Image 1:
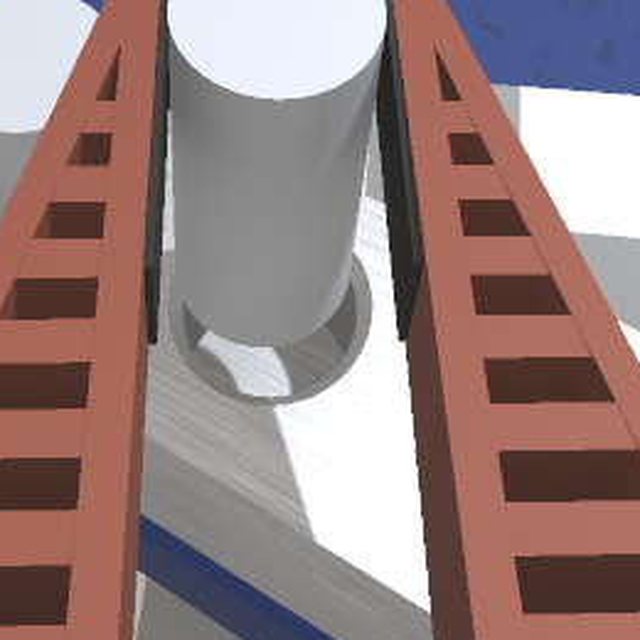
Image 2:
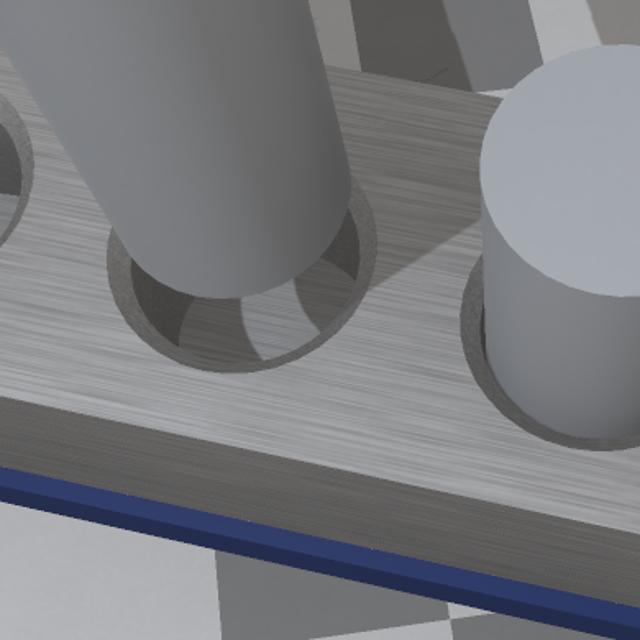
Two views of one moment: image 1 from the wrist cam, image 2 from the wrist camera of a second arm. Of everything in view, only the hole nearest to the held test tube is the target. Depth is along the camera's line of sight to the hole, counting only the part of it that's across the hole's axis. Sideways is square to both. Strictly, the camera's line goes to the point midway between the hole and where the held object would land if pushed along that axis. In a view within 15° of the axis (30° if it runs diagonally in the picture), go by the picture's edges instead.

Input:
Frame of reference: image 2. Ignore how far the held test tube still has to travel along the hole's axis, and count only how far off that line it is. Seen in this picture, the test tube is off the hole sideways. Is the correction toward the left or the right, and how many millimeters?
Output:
Toward the left, 1.1 mm
